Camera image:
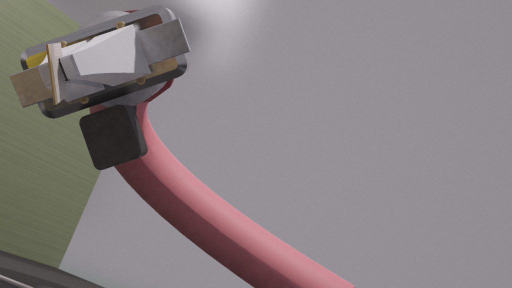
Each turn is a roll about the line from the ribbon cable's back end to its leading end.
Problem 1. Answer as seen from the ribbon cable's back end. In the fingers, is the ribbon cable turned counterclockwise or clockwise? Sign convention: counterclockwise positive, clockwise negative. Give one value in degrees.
16

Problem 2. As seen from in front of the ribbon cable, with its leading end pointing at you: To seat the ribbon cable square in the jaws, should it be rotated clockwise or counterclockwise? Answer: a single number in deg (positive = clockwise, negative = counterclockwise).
-16

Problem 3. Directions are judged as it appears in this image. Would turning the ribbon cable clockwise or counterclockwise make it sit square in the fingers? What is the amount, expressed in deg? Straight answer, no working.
Counterclockwise, 16°

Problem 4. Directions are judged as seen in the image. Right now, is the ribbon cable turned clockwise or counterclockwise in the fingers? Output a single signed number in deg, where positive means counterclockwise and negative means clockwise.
-16

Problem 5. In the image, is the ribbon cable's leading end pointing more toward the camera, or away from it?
Toward
